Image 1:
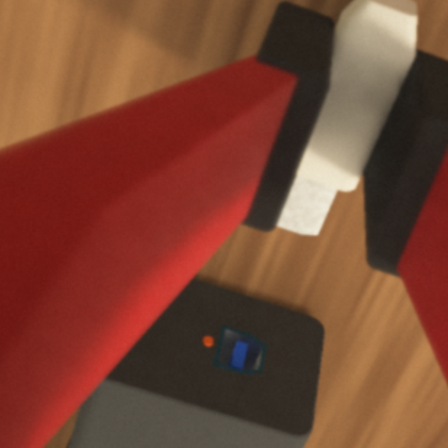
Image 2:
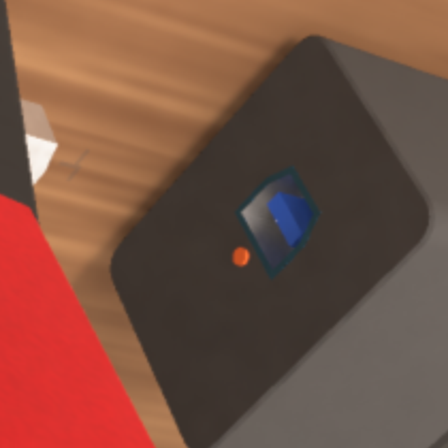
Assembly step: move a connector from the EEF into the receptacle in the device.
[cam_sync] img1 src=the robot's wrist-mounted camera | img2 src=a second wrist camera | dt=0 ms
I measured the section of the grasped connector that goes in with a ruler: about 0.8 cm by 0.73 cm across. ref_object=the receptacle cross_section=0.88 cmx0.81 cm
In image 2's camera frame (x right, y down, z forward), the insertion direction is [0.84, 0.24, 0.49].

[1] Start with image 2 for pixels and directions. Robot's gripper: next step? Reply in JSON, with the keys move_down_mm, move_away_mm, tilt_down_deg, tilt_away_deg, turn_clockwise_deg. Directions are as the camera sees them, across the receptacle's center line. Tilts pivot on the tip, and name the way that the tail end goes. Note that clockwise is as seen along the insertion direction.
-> {"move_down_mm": 0.2, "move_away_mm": 0.1, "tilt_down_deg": 1, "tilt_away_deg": -2, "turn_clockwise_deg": -1}
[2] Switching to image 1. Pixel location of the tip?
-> (299, 219)
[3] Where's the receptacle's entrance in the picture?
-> (241, 351)
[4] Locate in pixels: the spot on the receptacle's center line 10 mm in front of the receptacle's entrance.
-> (255, 317)
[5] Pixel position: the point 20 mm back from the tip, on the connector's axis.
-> (337, 129)
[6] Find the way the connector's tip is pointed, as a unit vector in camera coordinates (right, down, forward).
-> [-0.34, 0.82, 0.46]
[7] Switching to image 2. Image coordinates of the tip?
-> (31, 149)
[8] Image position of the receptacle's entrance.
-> (279, 217)
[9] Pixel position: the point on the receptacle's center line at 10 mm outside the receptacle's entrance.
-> (214, 200)
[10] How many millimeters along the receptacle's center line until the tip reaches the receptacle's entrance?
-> 35.8 mm
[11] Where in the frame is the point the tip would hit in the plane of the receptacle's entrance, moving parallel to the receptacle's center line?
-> (280, 215)
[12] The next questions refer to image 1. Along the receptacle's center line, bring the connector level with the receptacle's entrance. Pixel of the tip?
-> (242, 352)
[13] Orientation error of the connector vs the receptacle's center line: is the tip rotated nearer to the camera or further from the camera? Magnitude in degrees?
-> 2 degrees nearer
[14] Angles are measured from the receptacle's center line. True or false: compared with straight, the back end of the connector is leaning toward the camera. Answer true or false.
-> false
